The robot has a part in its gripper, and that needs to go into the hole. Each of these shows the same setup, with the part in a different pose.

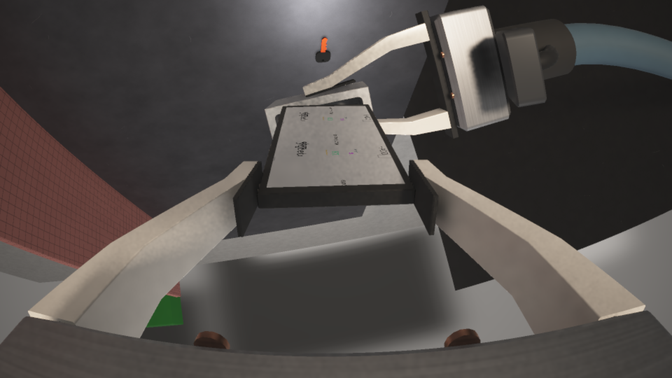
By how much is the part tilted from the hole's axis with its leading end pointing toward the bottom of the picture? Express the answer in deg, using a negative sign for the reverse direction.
-7

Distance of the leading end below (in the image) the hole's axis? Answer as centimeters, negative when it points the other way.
-0.38
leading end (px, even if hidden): (325, 109)
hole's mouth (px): (319, 112)
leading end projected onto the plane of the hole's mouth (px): (326, 107)
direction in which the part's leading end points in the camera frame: [-0.06, -0.48, 0.88]

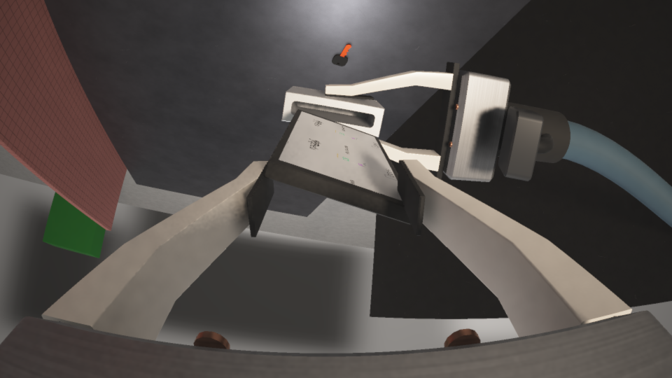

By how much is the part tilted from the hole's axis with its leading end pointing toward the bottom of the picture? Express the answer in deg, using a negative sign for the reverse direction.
0

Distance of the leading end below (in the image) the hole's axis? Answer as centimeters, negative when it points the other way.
0.59
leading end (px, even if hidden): (336, 127)
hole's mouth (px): (333, 114)
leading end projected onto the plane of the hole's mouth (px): (336, 121)
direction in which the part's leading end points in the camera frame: [-0.02, -0.37, 0.93]

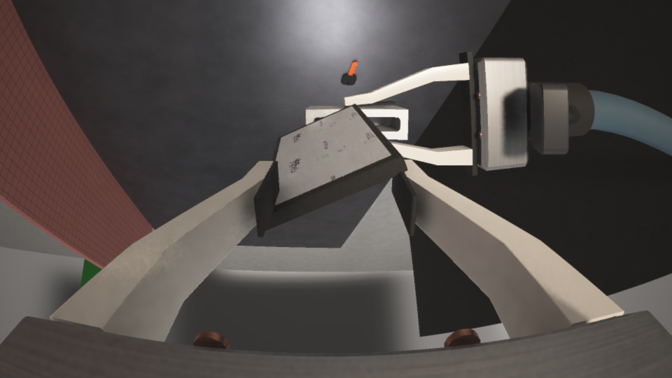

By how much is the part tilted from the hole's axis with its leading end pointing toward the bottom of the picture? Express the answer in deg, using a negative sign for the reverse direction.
-6

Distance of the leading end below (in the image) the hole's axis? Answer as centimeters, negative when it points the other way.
-0.10
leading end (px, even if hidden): (318, 124)
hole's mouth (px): (357, 124)
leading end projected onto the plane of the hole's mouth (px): (318, 122)
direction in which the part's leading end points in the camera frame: [-0.09, -0.39, 0.92]

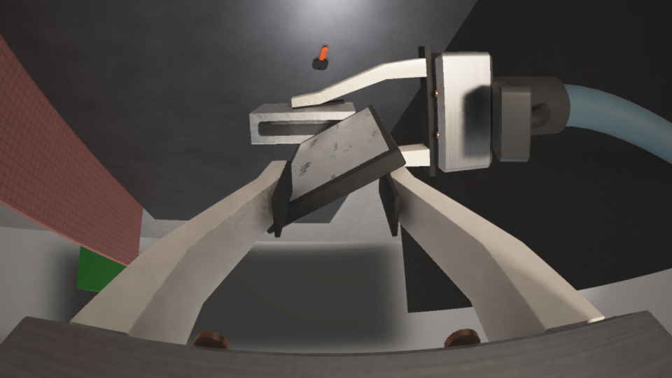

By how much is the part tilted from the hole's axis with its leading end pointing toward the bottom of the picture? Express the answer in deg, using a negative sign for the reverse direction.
0
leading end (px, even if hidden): (336, 128)
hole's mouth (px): (302, 127)
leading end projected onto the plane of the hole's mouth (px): (336, 127)
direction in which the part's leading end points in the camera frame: [0.02, -0.36, 0.93]
